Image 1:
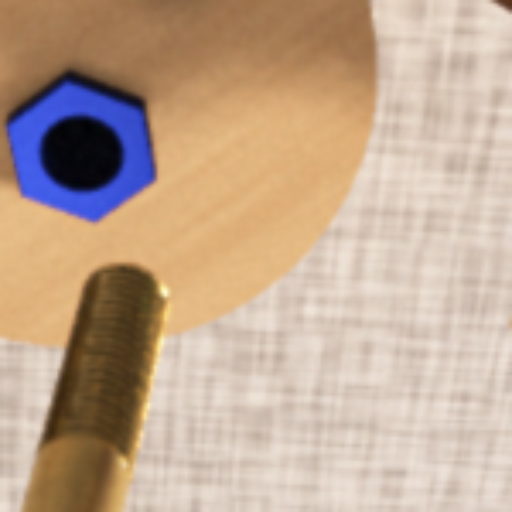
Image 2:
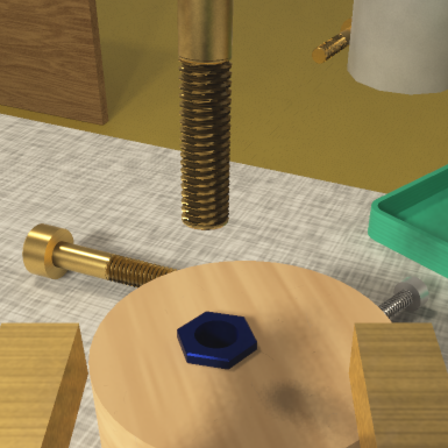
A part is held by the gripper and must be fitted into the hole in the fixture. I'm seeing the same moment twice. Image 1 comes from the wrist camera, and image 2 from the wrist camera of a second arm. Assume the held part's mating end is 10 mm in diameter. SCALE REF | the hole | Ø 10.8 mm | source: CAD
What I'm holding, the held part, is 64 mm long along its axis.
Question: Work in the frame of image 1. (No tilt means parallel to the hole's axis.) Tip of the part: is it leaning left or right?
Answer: Right.
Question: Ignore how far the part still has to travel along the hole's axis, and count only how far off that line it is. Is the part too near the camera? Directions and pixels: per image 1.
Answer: Yes
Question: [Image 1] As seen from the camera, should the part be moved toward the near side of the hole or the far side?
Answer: far
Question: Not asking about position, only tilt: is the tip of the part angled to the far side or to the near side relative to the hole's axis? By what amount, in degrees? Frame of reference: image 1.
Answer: 2° to the near side
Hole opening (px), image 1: [81, 154]
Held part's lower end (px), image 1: [126, 298]
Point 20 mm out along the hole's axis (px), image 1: [72, 234]
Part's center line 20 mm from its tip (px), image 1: [99, 403]
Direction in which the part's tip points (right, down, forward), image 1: [0.10, -0.65, 0.75]
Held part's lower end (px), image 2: [205, 220]
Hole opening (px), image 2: [216, 334]
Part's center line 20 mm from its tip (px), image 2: [205, 123]
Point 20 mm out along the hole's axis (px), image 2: [215, 265]
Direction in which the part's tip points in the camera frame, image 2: [-0.04, 0.83, 0.55]
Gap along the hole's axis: 0.0353 m
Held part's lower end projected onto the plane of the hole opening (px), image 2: [208, 352]
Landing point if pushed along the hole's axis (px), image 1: [136, 149]
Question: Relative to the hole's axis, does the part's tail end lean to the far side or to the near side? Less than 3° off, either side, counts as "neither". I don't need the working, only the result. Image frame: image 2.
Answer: Far side
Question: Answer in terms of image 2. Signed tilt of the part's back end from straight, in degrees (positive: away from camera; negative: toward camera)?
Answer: +6°
